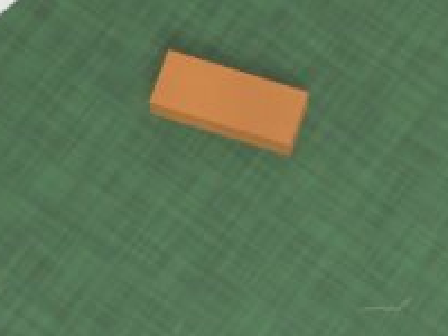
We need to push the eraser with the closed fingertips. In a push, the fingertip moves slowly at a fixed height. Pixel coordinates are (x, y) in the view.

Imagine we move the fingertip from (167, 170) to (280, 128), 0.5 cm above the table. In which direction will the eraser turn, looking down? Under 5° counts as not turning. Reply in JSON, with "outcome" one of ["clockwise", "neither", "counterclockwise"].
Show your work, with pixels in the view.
In the view, it goes mostly right.
The center of mass is at (229, 103).
The push's line passes below the center of mass.
Pushing right, below the center of mass, turns it counterclockwise.
Answer: {"outcome": "counterclockwise"}
